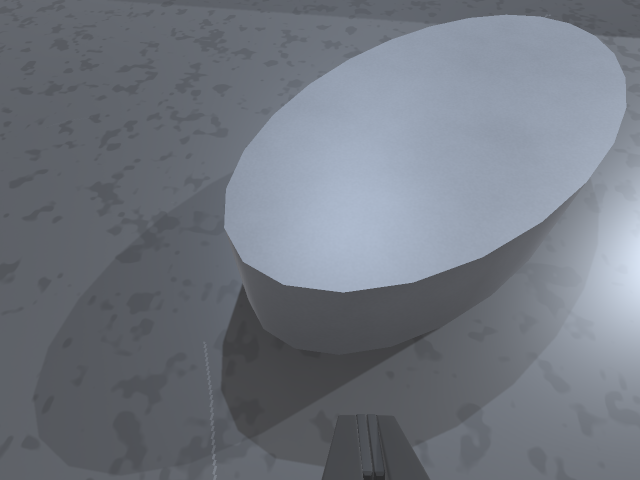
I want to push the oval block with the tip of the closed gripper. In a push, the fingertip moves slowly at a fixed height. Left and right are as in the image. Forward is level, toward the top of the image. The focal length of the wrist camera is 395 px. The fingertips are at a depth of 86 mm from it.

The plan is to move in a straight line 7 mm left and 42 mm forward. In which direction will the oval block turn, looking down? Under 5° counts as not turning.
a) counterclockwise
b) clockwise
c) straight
b
